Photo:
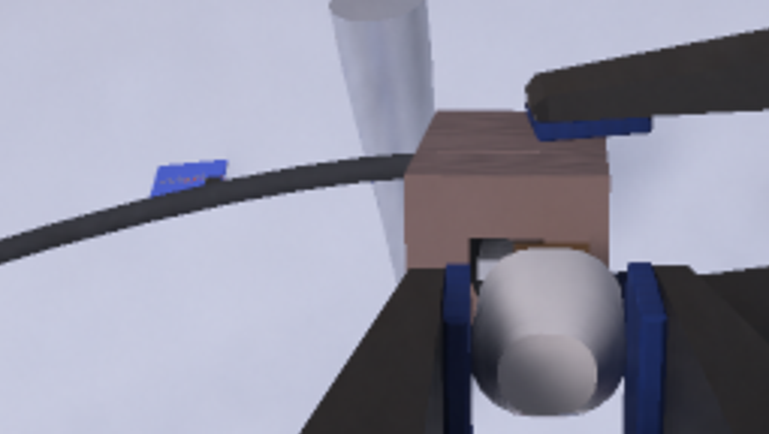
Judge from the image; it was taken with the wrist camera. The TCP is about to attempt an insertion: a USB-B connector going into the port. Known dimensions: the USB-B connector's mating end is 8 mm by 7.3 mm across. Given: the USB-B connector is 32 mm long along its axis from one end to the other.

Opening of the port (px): (506, 272)
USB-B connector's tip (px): (551, 274)
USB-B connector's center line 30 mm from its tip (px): (547, 366)
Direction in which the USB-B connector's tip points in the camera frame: [0.05, -0.22, 0.97]
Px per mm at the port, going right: 9.2
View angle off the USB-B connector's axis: 16 degrees
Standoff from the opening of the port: 0.2 mm
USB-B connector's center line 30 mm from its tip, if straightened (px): (547, 367)
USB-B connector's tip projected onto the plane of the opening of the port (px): (551, 274)
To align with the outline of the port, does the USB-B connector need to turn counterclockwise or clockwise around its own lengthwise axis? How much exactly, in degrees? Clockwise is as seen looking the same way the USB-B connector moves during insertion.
0 degrees
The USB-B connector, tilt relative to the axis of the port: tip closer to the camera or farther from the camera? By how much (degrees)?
0 degrees
